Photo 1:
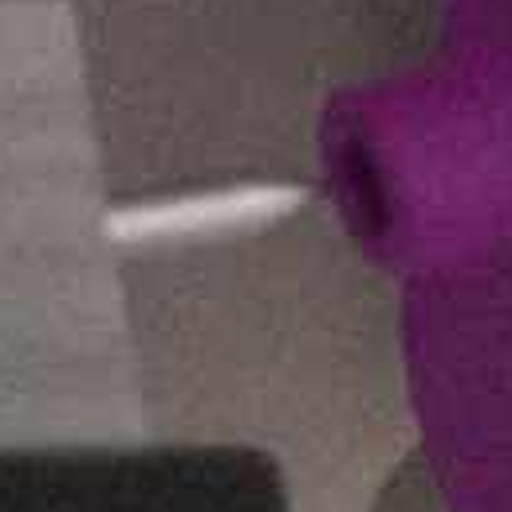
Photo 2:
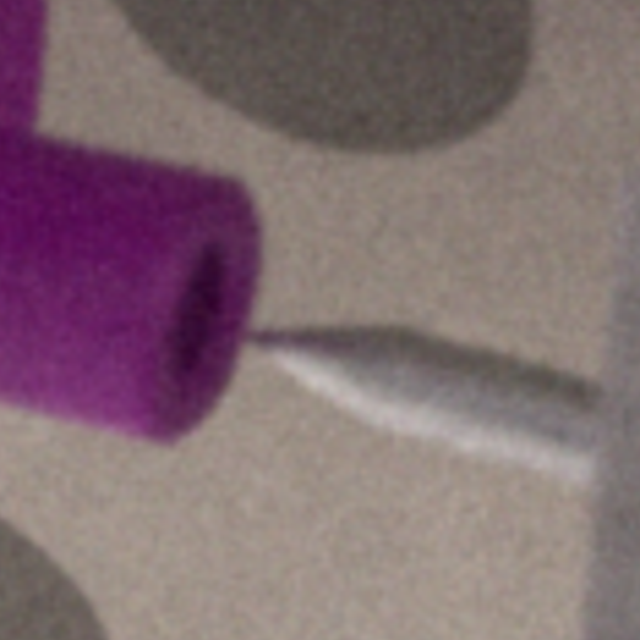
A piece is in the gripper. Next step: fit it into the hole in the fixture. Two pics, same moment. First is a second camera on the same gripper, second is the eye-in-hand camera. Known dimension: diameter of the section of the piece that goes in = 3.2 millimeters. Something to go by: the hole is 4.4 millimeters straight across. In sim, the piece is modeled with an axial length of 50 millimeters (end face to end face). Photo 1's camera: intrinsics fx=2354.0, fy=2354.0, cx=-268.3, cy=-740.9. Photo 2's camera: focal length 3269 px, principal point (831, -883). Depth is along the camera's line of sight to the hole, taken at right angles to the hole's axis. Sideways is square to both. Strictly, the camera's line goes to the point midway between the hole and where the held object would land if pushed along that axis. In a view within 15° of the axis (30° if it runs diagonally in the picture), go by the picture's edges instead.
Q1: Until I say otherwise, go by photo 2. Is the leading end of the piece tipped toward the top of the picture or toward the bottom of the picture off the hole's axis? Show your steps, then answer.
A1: Leading end at (252, 335)
10 mm back along its center line: (533, 417)
If it were straight, that would be at (530, 400)
The difference has a component of 15.9 px toward the bottom of the picture
At about 33.06 px/mm, that's 15.9 / 33.06 = 0.5 mm
Its back end leans asin(0.5 / 10) = 3° that way, so its leading end points toward the top of the picture
=> Up

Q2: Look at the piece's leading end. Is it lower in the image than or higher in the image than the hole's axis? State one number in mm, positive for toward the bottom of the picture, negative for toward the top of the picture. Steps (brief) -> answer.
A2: Leading end at (252, 335), hole at (210, 311)
Gap along the axis ≈ 1.5 mm
Pushed straight in, it lands at (210, 325)
Its miss has a component of 13.6 px toward the bottom of the picture
Scale that way ≈ 32.24 px/mm
Offset = 13.6 / 32.24 = 0.4 mm
=> +0.4

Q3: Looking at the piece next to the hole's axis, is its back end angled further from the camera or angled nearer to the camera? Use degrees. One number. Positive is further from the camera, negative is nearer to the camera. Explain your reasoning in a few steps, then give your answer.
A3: If it were straight, the piece would be seen about 69° from end-on
It's seen about 75° from end-on
Its back end leans 75 - 69 = 6° further from the camera, so its leading end points nearer to the camera
=> +6

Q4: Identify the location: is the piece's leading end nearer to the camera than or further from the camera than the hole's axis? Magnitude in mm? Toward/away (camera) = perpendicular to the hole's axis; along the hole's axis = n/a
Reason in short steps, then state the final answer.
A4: Photo 2: leading end at (252, 335), hole at (210, 311)
Photo 1: leading end at (331, 187), hole at (358, 184)
Let g be the gap along the axis, d the offset away from photo 2's camera, and s the offset downward in photo 2
s ≈ 0.4 mm
In photo 2 it looks 1.6 mm out along the axis: 0.93 g + 0.38 d = 1.6
In photo 1 it looks -0.2 mm across the axis (down is positive): -0.95 d + 0.33 s = -0.2
Solving: g = 1.6 mm, d = 0.3 mm
=> Further, 0.3 mm
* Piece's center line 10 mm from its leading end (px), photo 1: (137, 222)
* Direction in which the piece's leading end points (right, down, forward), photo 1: [0.96, -0.06, 0.26]
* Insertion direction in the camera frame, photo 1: [0.96, -0.17, 0.23]
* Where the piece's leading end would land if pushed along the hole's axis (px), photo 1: (361, 179)
